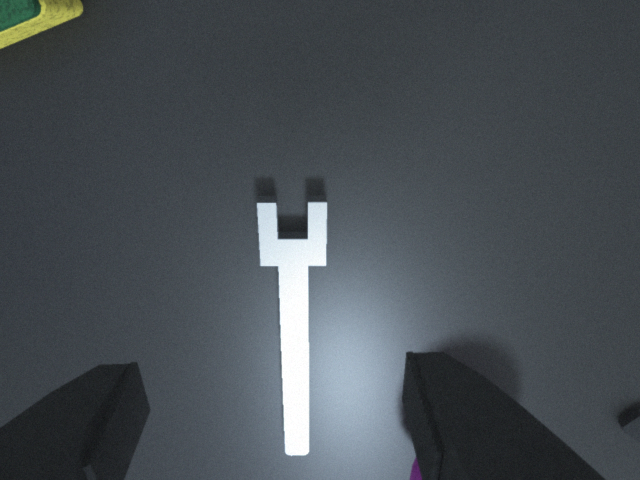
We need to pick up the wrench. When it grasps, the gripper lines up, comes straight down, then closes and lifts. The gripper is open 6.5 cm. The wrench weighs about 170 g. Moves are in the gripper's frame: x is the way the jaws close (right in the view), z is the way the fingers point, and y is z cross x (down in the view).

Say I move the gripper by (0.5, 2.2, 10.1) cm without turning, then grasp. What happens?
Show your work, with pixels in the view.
Open fingertips: (232, 259) and (368, 254)
Their height above the table: 0.5 cm
Way in: clear.
The fingers overlap it by 0.3 cm from their tips.
Width at the pads: 3.0 cm
Once gripped, the pads press on it head-on.
Weight: about 170 g
Center of mass: (294, 333), 4.7 cm horizontally from the middle of where it's gripped
The pads can hold that.
Answer: It's held firmly, and lifts cleanly.
